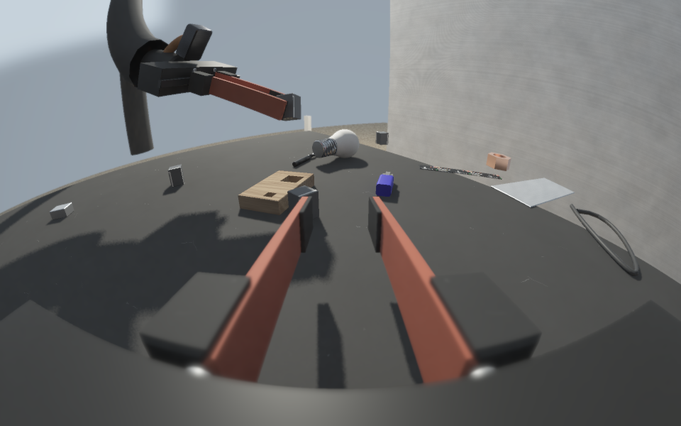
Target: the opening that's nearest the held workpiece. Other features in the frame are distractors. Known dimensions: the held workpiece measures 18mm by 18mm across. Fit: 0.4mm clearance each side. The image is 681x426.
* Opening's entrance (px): (292, 179)
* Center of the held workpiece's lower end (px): (288, 119)
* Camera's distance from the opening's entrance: 26.9 cm
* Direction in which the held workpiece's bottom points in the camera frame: [0.02, 0.97, 0.23]
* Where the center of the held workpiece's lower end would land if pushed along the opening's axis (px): (292, 179)
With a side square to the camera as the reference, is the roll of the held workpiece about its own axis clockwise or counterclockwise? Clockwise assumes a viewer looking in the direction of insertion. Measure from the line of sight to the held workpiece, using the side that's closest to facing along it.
Clockwise
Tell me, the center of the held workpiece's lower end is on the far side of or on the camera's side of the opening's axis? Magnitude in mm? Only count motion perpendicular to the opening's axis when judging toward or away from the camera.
Unclear from this view: somewhere between 11.0 mm to the camera's side and 3.0 mm to the far side. I'd look again from closer, or from another side.
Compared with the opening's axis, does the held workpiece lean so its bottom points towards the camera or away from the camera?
Towards
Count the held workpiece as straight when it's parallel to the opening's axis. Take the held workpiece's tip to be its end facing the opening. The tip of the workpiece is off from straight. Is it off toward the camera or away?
toward
